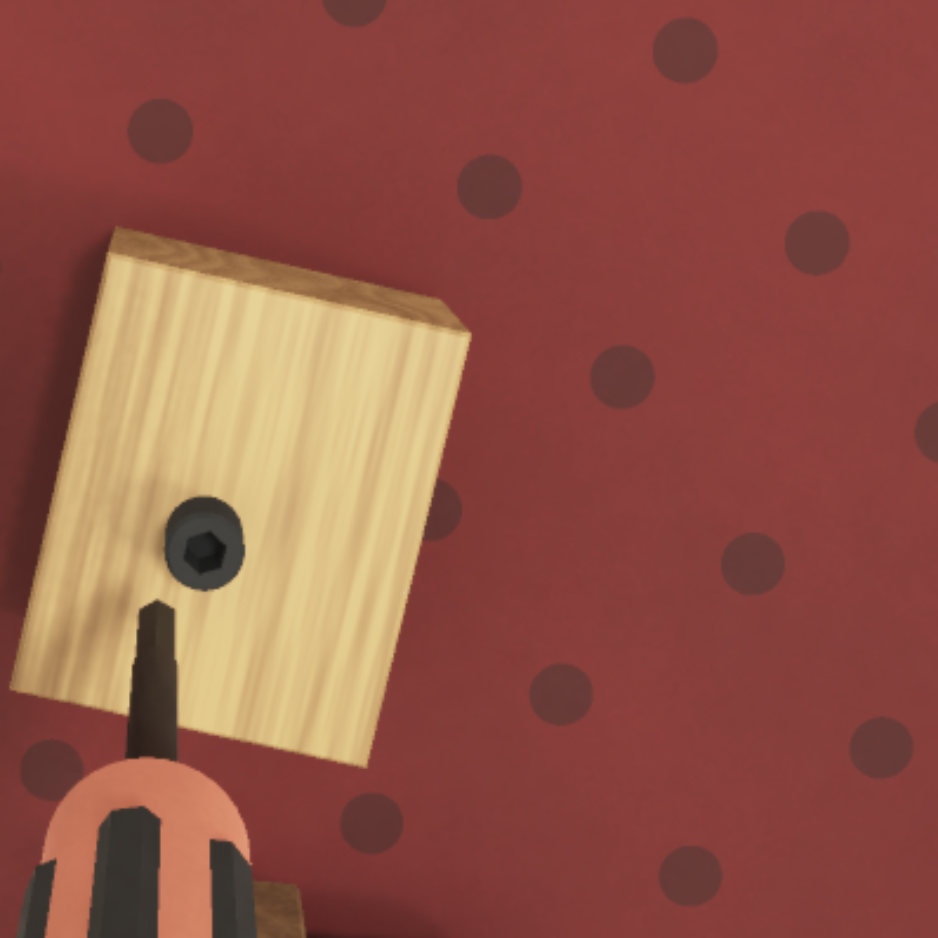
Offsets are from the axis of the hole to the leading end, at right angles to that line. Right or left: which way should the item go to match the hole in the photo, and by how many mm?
Right, 4.0 mm

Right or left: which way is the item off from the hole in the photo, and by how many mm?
Left, 4.0 mm

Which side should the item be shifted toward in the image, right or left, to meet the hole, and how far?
Right, 4.0 mm

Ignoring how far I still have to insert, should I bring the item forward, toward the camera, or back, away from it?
I should bring it forward.

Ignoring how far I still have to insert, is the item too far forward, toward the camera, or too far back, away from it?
It's too far back.

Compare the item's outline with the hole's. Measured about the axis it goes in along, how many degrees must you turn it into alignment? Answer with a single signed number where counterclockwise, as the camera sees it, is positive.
-13 degrees

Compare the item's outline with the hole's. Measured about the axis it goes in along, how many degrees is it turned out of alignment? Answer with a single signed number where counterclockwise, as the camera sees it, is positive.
+13 degrees
